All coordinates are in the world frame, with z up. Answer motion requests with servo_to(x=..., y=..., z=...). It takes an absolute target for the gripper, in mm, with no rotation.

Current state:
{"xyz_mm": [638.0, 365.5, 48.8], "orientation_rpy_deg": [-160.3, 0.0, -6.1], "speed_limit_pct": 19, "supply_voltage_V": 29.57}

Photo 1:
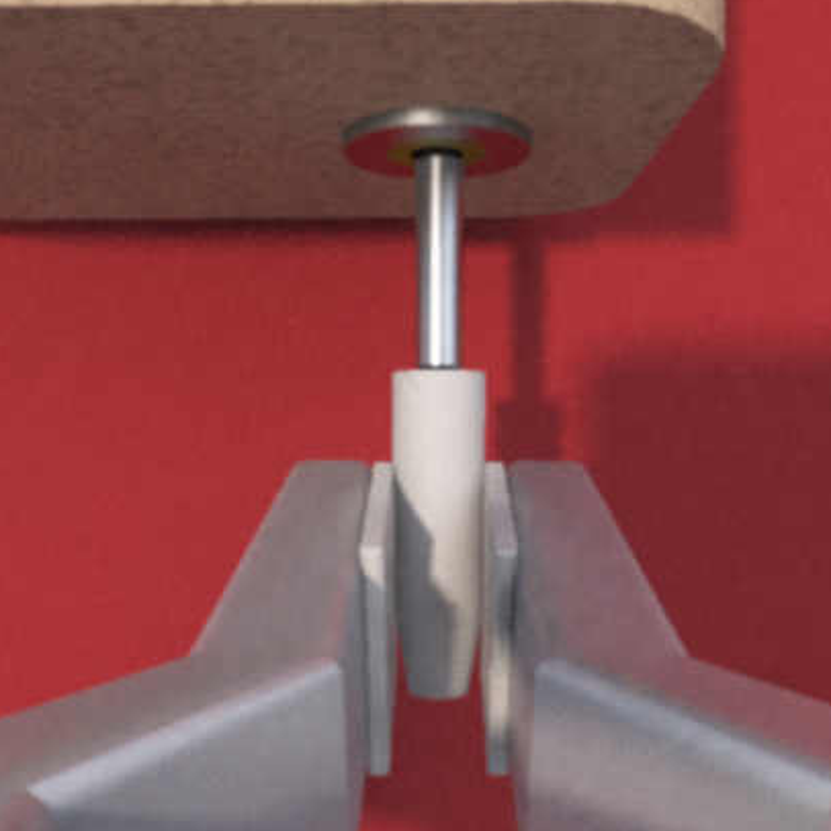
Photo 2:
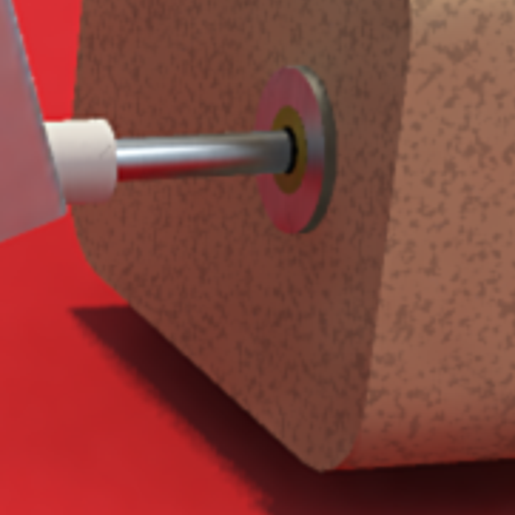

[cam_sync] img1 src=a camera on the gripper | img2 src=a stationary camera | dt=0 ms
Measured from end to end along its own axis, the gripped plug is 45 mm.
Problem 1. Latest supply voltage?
29.57 V
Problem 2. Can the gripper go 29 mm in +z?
servo_to(x=638.0, y=365.5, z=77.8)
